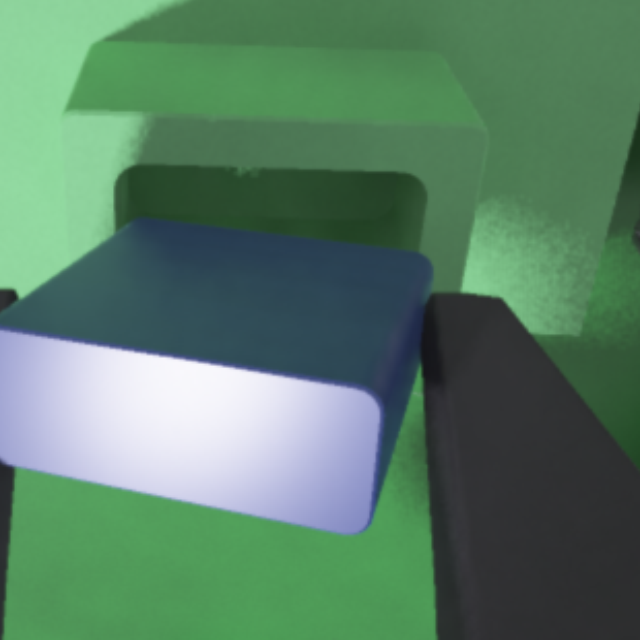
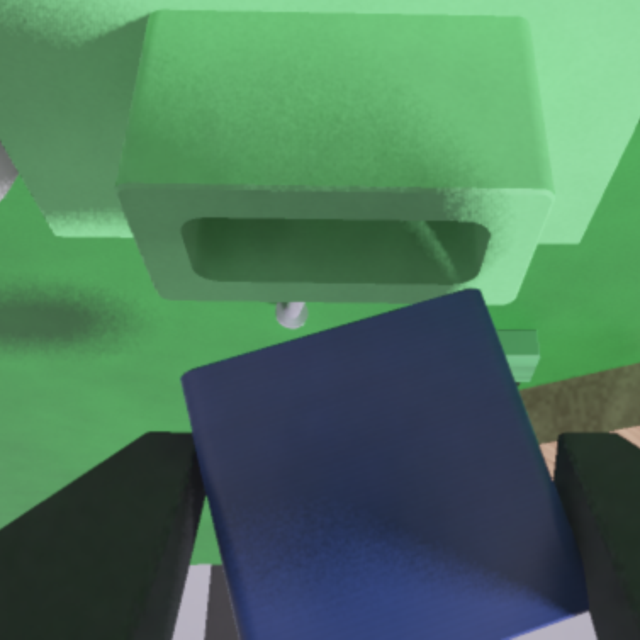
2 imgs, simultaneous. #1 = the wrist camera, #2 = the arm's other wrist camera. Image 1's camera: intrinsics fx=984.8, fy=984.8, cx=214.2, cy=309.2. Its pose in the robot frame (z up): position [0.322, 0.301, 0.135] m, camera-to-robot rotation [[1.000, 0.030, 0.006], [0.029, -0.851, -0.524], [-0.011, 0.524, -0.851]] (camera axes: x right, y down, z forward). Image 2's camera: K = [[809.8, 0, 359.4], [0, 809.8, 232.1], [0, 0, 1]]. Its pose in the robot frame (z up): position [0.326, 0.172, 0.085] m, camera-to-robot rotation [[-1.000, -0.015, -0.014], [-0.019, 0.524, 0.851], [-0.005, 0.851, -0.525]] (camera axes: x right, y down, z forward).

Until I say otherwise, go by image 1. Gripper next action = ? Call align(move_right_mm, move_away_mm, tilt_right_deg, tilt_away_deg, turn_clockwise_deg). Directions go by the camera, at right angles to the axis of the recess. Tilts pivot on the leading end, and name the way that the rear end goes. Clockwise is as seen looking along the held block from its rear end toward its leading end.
align(0.1, -1.1, 16, 12, 1)

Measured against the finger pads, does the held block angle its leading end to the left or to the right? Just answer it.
Right
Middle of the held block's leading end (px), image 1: (271, 289)
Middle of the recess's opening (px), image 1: (268, 228)
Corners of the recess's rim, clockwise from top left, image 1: (112, 162), (431, 172), (413, 289), (115, 280)
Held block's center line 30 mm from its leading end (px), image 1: (168, 423)
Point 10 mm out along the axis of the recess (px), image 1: (271, 273)
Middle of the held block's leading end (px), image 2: (333, 341)
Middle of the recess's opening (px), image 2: (336, 253)
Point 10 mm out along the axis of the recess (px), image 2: (334, 334)
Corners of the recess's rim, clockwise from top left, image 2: (175, 216), (495, 221), (475, 285), (196, 281)
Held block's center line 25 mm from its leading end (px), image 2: (408, 590)
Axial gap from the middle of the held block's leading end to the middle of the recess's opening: 11.4 mm
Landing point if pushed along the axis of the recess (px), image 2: (336, 248)
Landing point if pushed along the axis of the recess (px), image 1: (267, 237)

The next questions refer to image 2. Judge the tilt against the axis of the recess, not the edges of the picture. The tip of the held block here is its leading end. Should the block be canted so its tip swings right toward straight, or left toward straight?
Right

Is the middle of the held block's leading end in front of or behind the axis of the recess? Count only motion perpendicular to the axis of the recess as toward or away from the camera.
In front
